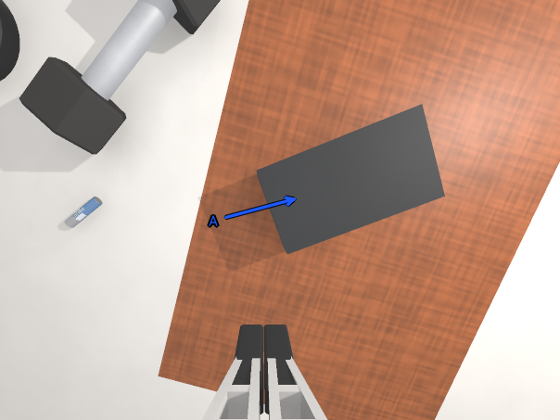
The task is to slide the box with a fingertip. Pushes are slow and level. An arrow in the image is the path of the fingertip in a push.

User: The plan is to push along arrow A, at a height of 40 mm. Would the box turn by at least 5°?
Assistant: No
